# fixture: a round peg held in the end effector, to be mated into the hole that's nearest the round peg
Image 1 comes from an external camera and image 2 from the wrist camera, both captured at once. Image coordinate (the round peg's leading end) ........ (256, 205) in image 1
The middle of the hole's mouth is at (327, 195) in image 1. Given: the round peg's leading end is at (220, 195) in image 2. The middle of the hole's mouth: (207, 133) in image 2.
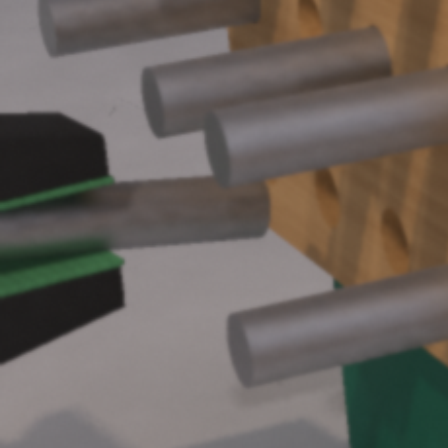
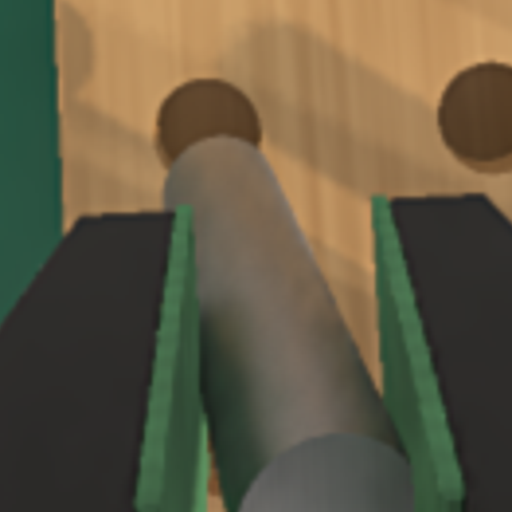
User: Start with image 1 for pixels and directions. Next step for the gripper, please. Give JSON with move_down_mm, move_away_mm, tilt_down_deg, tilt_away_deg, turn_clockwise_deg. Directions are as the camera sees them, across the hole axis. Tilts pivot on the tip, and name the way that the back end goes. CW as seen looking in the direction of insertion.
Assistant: {"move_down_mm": 0.8, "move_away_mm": 2.7, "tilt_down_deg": 7, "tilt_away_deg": 8, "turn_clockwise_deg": 0}
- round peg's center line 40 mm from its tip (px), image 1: (7, 224)
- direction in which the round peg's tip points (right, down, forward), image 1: [0.83, -0.05, 0.55]
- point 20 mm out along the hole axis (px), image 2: (196, 195)
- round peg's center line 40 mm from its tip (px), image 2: (316, 483)
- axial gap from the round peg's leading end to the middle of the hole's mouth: 12 mm
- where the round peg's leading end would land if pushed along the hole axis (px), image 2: (224, 157)
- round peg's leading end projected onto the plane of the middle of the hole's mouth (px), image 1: (331, 189)
